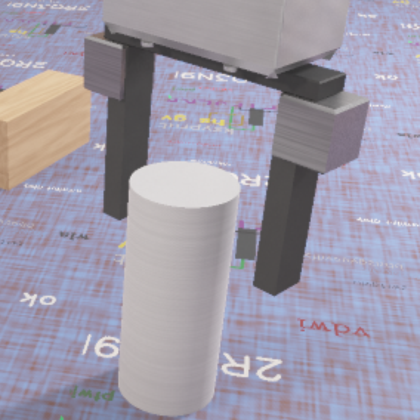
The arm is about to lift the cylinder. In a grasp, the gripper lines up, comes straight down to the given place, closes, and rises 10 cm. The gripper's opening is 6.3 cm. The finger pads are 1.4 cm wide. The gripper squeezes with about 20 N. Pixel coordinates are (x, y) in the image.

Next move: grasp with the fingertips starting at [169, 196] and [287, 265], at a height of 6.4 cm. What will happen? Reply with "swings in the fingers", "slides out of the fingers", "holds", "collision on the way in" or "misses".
slides out of the fingers
